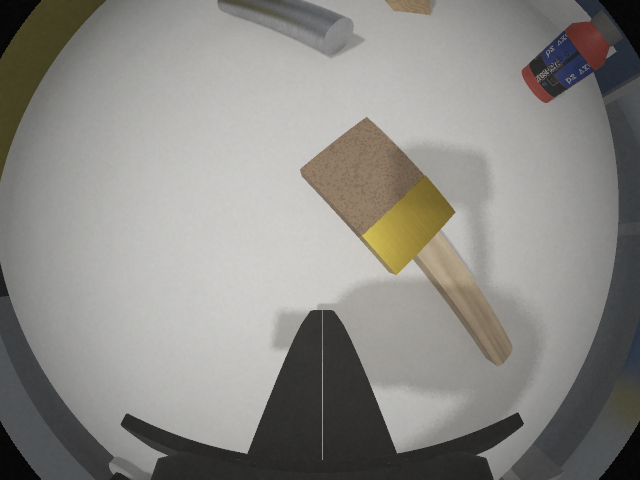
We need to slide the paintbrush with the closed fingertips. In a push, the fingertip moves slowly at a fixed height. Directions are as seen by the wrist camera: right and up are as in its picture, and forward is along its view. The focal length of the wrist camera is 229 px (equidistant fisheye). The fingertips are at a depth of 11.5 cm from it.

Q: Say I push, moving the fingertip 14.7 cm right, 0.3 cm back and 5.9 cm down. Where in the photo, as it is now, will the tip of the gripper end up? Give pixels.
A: [513, 365]

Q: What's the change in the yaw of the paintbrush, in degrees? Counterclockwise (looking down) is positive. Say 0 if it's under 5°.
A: 0

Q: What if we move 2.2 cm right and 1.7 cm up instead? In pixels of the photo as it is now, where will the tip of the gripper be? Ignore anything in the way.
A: [364, 280]

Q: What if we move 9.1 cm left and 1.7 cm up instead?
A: [168, 274]

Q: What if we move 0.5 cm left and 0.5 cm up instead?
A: [311, 304]
